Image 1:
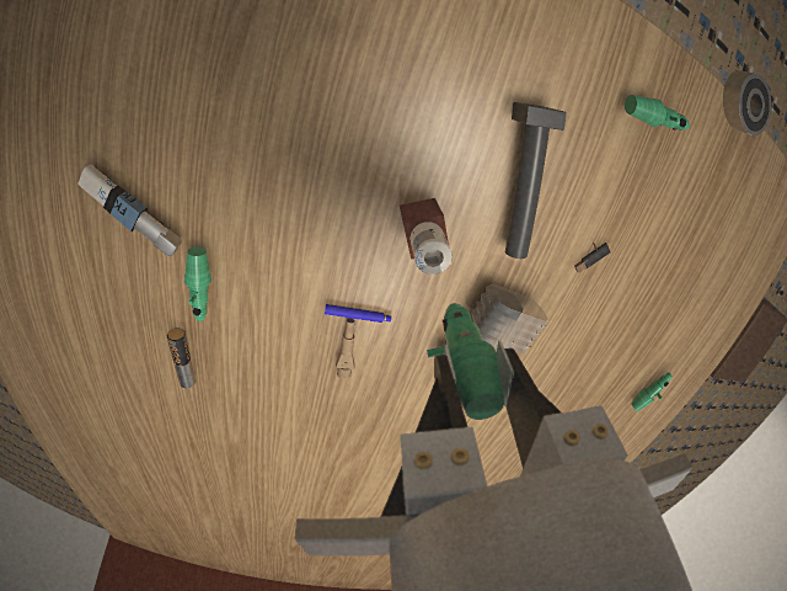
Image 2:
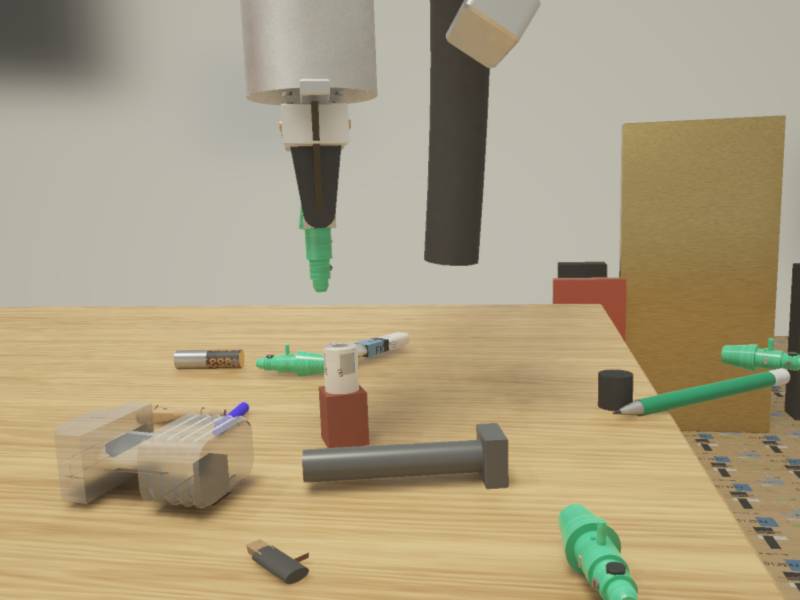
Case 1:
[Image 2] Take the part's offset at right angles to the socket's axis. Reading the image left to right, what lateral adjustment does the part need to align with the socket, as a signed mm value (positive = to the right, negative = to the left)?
+8 mm

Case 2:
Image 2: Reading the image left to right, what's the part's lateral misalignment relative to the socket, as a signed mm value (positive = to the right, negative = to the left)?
-8 mm

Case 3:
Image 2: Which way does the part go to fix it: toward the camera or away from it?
Away from the camera, 4 mm.
